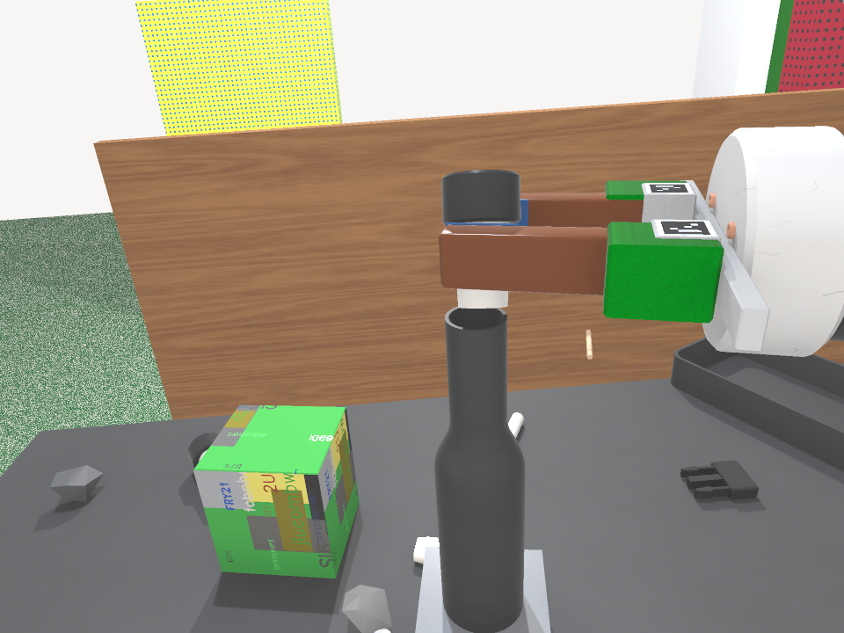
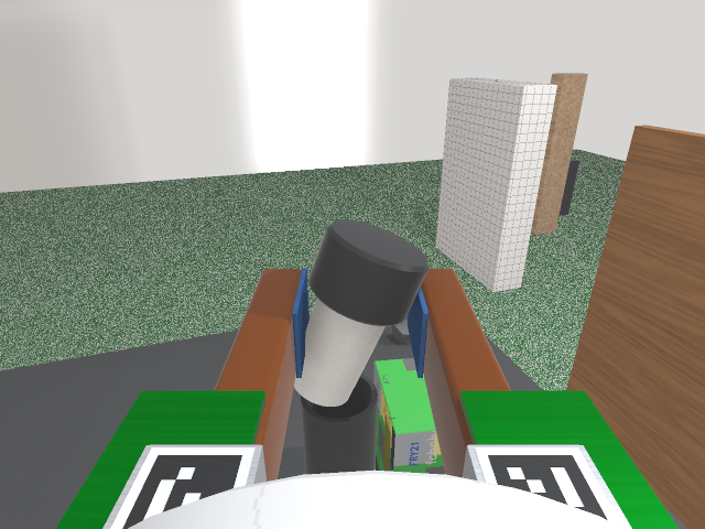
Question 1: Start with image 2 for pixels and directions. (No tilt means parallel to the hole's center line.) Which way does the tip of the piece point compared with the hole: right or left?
Left

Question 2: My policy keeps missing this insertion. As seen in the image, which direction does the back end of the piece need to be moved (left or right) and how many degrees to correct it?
Left, 21 degrees

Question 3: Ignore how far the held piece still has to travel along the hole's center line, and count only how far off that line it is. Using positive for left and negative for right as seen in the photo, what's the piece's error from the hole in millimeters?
+5.3 mm

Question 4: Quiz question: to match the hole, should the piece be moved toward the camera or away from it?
Away from it

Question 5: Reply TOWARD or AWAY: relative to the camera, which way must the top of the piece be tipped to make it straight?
TOWARD

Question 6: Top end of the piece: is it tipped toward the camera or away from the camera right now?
away
